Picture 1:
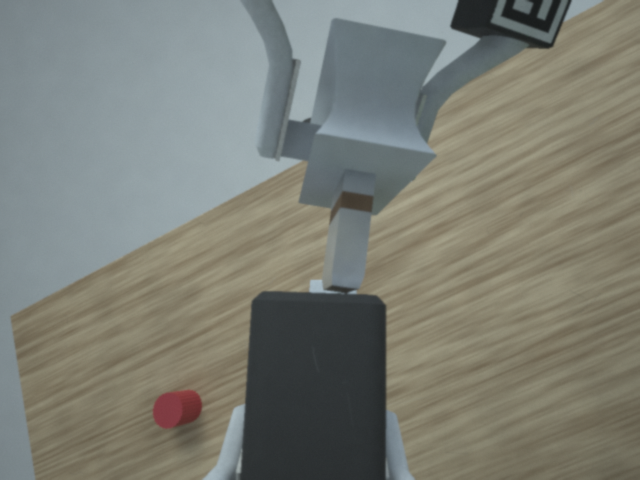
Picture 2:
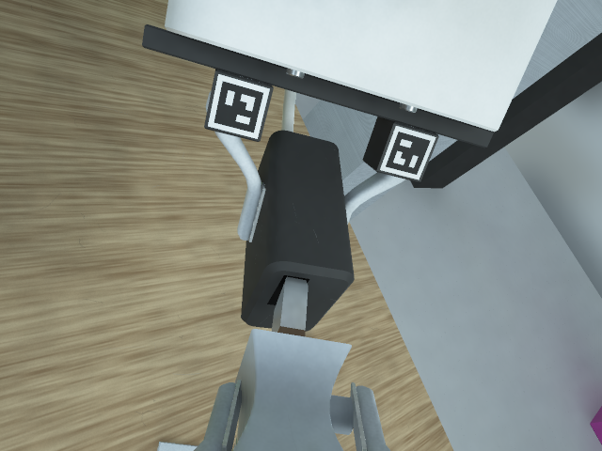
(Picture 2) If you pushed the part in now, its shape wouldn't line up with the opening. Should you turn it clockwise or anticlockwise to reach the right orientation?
Turn it clockwise.

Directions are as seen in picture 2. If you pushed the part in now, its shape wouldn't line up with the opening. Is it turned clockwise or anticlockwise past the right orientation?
It's turned anticlockwise past it.

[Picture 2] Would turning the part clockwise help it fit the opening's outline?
Yes.

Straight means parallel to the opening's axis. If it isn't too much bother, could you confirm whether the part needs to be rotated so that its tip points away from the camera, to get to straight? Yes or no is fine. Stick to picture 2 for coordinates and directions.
No

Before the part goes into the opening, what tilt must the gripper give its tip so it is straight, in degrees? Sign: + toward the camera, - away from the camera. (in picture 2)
+2°

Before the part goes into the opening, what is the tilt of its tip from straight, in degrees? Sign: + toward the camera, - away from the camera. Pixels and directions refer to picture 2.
-2°

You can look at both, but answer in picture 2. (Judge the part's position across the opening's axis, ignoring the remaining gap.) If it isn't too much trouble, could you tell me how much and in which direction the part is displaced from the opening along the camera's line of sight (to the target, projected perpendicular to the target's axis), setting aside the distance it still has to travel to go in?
3 mm toward the camera

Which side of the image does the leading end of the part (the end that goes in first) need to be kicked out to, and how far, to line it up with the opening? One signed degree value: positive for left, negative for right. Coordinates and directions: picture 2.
5°

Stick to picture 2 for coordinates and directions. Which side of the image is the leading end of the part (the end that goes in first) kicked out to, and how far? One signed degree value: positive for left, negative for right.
-5°

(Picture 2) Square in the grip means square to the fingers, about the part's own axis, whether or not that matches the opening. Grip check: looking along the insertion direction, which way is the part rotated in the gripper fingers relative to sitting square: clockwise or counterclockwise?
Clockwise

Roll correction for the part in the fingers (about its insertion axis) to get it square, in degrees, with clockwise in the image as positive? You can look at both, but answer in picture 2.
-12°

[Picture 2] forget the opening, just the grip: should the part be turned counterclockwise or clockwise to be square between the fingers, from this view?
counterclockwise

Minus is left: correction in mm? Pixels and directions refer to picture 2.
-1 mm

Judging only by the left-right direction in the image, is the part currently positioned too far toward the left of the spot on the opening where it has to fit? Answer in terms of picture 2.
No
